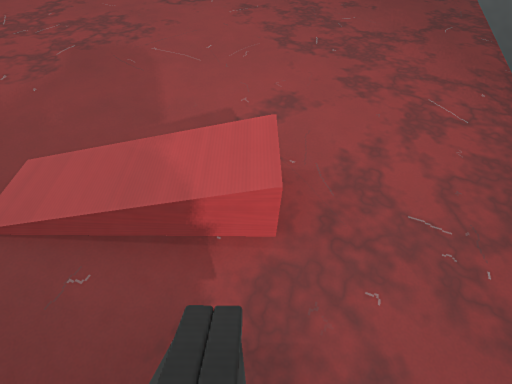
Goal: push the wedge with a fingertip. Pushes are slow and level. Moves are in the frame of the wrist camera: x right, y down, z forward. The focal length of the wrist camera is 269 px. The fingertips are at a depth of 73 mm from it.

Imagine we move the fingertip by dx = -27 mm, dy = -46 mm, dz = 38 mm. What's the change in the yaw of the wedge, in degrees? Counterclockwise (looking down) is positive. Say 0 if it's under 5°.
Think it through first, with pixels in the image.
The push goes from [214, 316] to [163, 163].
In the image, it goes mostly up.
The center of mass is at [172, 181]. Projected to the push's height, it's at [169, 172].
The push's line passes through the center of mass.
Pushing up, through the center of mass, slides it with almost no turn.
Answer: 0
